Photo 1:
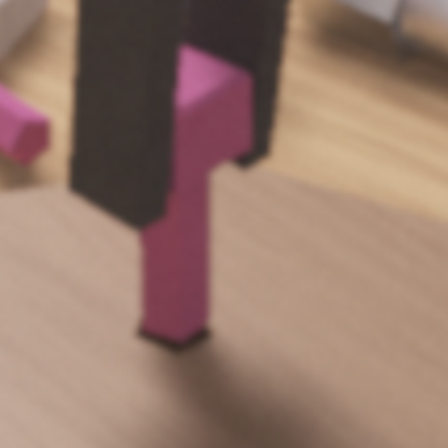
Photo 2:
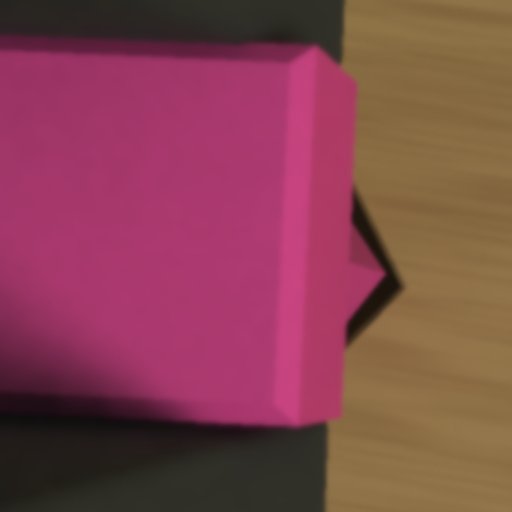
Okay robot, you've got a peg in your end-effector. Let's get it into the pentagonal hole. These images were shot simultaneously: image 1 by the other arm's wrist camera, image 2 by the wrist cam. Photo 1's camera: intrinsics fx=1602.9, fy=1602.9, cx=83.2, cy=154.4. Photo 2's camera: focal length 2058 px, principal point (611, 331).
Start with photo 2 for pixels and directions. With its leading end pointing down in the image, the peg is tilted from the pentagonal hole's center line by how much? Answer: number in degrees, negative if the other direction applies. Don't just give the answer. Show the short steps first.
Leading end at (294, 269)
30 mm back along its center line: (197, 246)
If it were straight, that would be at (170, 261)
The difference has a component of 14.5 px up in the image
At about 18.16 px/mm, that's 14.5 / 18.16 = 0.8 mm
Its tail end leans asin(0.8 / 30) = 2° that way, so its leading end points down in the image
Final answer: 2
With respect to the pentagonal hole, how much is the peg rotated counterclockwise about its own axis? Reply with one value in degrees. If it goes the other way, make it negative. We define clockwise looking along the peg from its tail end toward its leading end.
7
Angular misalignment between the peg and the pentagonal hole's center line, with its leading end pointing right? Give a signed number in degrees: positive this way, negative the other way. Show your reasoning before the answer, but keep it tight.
Leading end at (294, 269)
30 mm back along its center line: (197, 246)
If it were straight, that would be at (170, 261)
The difference has a component of 27.1 px right
At about 17.91 px/mm, that's 27.1 / 17.91 = 1.5 mm
Its tail end leans asin(1.5 / 30) = 3° that way, so its leading end points left
Final answer: -3
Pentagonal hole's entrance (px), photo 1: (173, 326)
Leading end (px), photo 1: (174, 319)
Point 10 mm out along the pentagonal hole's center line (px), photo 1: (176, 279)
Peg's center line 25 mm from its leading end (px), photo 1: (172, 197)
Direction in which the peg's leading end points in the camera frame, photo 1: [0.04, 0.85, 0.53]
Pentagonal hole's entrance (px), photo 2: (300, 270)
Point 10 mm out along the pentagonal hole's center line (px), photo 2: (266, 267)
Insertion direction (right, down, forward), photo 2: [0.07, -0.01, 1.00]
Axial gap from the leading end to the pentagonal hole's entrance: 1.5 mm
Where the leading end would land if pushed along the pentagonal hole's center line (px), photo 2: (299, 270)
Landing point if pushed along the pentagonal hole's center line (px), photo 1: (174, 326)
